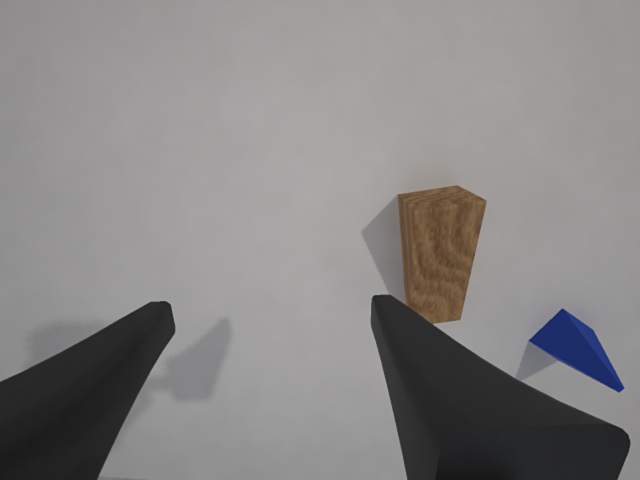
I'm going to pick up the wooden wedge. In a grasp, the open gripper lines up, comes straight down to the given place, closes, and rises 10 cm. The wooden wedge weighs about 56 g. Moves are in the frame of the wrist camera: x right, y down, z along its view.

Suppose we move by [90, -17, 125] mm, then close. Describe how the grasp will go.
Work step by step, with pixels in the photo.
Open fingertips: [383, 251] and [475, 249]
Their height above the table: 11 mm
Way in: clear.
The fingers overlap it by 19 mm from their tips.
Width at the pads: 41 mm
Once gripped, the pads press on it about 5° from head-on.
Weight: about 56 g
Center of mass: [436, 248], 2 mm horizontally from the middle of where it's gripped
The pads can hold that.
Answer: It's held firmly, and lifts cleanly.
